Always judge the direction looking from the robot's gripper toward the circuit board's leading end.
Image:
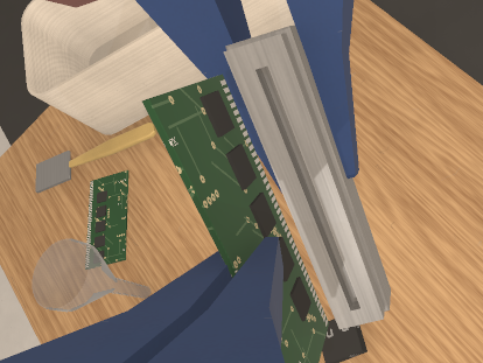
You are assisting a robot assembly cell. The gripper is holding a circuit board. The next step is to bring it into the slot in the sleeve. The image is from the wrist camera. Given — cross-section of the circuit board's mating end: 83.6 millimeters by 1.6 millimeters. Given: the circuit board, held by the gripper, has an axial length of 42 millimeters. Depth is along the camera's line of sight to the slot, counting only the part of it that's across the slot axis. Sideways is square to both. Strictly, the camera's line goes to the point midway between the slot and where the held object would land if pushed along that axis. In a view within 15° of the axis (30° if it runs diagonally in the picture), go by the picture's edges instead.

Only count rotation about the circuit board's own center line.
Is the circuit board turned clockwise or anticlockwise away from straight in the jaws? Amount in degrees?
anticlockwise, 14°
